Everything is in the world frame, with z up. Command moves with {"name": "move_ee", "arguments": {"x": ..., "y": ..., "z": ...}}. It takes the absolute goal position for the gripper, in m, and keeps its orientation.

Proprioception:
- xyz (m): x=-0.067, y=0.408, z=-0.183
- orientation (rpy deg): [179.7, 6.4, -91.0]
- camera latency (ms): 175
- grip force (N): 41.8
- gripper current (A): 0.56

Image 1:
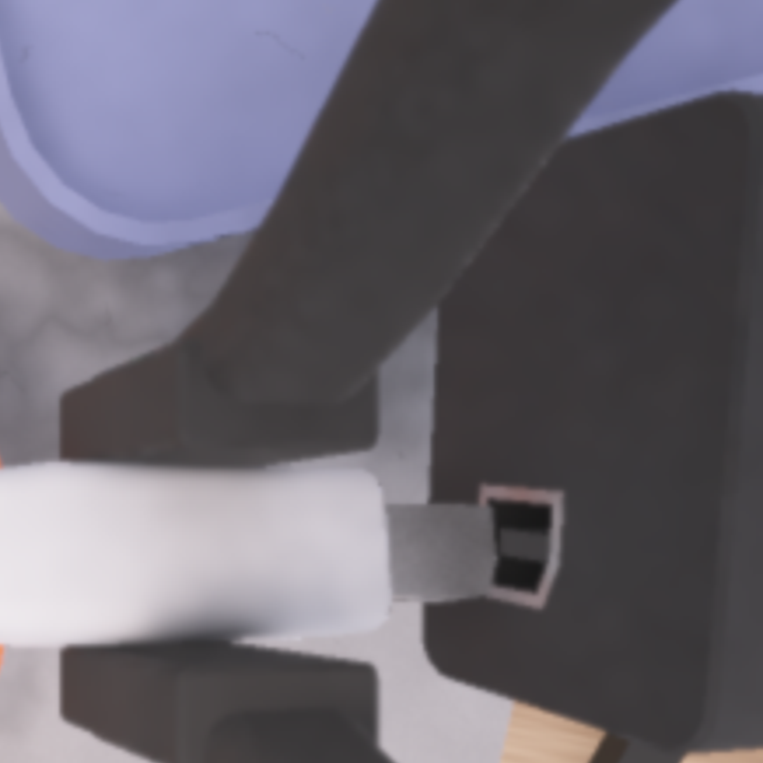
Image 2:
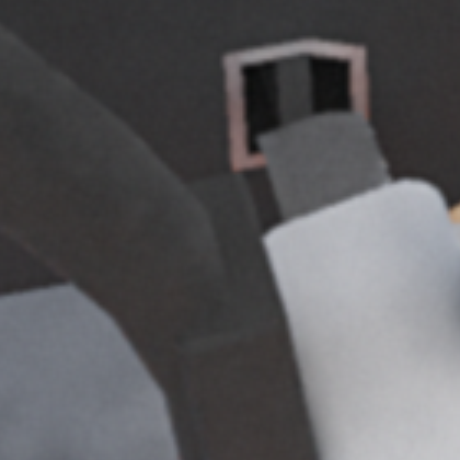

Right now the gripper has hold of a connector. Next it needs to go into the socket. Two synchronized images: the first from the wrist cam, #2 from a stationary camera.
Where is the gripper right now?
x=-0.067, y=0.408, z=-0.183
